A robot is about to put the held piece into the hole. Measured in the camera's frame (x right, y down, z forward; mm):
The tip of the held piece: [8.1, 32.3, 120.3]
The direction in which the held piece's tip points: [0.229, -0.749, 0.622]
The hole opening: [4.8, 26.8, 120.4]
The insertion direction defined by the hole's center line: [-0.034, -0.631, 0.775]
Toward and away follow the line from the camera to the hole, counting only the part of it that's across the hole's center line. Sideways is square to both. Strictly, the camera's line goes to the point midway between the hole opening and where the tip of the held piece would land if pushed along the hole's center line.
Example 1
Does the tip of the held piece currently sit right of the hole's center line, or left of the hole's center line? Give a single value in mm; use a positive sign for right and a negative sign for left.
2.8

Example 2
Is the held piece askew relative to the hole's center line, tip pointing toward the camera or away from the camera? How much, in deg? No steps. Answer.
toward, 10 degrees

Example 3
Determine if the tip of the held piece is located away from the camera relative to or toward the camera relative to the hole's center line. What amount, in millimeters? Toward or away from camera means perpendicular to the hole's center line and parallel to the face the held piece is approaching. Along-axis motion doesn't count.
away, 4.4 mm

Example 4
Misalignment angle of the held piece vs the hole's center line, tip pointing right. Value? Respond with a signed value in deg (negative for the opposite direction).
16
